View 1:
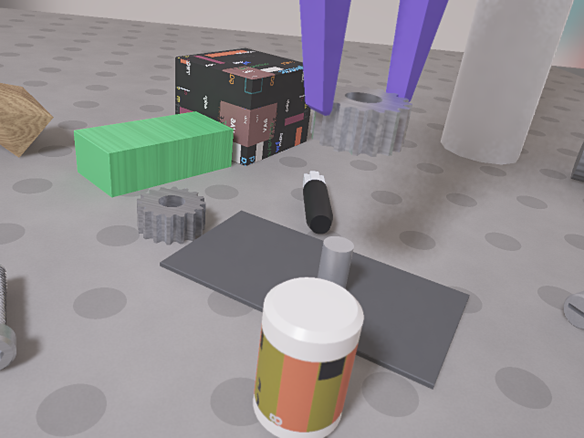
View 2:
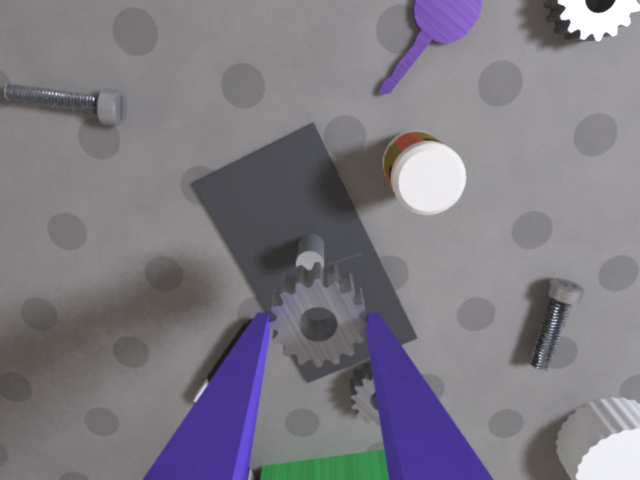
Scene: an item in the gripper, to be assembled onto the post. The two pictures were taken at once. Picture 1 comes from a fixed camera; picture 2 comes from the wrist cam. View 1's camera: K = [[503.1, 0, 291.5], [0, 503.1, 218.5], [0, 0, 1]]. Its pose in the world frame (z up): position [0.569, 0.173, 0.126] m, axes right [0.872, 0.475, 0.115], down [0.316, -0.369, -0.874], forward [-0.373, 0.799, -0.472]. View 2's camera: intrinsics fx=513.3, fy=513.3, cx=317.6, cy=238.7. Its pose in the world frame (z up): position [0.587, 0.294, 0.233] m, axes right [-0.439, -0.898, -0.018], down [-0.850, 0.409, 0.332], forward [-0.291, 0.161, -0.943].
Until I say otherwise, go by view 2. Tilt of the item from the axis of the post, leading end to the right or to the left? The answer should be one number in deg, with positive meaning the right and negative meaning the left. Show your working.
Leading end at (318, 304)
10 mm back along its center line: (318, 317)
If it were straight, that would be at (317, 317)
The difference has a component of 0.5 px to the right
At about 3.02 px/mm, that's 0.5 / 3.02 = 0.2 mm
Its rear end leans asin(0.2 / 10) = 1° that way, so its leading end points to the left
Final answer: -1
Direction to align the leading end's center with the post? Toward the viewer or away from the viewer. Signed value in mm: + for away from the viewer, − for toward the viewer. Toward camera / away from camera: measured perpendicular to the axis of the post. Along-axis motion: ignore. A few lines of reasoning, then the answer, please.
View 2: leading end at (318, 304), post at (309, 264)
View 1: leading end at (356, 139), post at (338, 244)
Let g be the gap along the axis, d the offset away from view 2's camera, and s the offset to the right in view 2
s ≈ 4.1 mm
In view 2 it looks 13.7 mm out along the axis: 0.38 g + 0.93 d - 0.02 s = 13.7
In view 1 it looks 36.6 mm out along the axis: 0.86 g + 0.37 d - 0.34 s = 36.6
Solving: g = 45.9 mm, d = -3.9 mm
Final answer: 3.9
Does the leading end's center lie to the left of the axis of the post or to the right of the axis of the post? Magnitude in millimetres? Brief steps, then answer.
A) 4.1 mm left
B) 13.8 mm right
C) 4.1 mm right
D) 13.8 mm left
Leading end at (318, 304), post at (309, 264)
Gap along the axis ≈ 45.5 mm
Pushed straight on, it lands at (319, 256)
Its miss has a component of 9.5 px to the right
Scale that way ≈ 2.3 px/mm
Offset = 9.5 / 2.3 = 4.1 mm
Final answer: C
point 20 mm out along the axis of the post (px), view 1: (347, 199)
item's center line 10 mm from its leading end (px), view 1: (361, 110)
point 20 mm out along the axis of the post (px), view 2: (308, 283)
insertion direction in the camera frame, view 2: [0.02, -0.33, 0.94]
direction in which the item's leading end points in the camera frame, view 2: [0.00, -0.33, 0.94]
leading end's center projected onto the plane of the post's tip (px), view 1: (336, 250)
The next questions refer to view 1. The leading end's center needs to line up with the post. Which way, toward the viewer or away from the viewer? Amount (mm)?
away, 5.5 mm
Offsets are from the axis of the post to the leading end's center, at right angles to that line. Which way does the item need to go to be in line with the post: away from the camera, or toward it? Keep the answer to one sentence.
It needs to go away from the camera.
